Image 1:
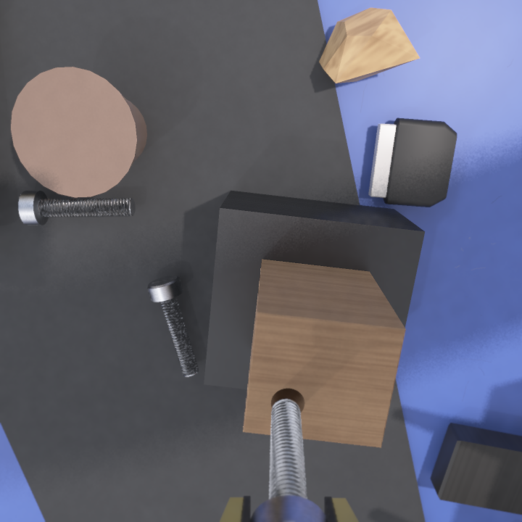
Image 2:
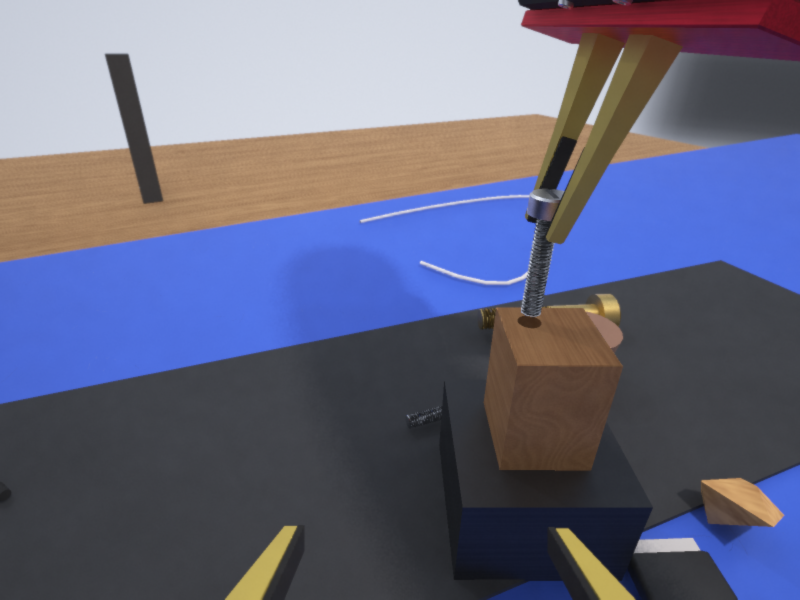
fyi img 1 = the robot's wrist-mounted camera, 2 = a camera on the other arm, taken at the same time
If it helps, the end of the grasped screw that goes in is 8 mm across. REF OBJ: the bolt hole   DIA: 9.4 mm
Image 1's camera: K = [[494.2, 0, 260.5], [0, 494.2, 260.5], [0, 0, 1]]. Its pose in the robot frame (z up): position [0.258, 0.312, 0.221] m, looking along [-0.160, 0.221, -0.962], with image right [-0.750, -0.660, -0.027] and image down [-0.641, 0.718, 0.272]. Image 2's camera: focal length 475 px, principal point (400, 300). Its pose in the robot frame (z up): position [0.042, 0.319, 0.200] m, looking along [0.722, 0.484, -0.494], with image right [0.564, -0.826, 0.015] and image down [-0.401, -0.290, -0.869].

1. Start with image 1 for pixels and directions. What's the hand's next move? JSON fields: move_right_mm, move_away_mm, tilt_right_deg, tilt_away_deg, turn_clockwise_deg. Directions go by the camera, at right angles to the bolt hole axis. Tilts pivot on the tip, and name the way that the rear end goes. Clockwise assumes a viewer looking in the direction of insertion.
{"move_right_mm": 0.6, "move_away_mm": 0.1, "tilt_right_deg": 0, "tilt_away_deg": 1, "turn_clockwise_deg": 0}
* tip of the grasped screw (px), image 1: (285, 411)
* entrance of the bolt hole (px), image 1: (287, 403)
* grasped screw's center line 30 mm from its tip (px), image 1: (287, 489)
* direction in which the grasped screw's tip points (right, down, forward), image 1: [0.03, -0.26, 0.96]
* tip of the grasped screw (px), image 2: (530, 312)
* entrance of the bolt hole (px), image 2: (529, 321)
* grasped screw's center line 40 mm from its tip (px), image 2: (548, 215)
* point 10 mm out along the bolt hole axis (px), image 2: (533, 300)
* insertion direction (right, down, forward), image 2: [-0.02, 0.87, 0.49]
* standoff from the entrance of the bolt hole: 0.004 m
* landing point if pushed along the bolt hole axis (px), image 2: (529, 321)
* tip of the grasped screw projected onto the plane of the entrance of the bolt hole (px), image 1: (285, 403)
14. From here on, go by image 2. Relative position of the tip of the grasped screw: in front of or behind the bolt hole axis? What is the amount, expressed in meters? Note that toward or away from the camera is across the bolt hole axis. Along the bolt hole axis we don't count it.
behind, 0.001 m
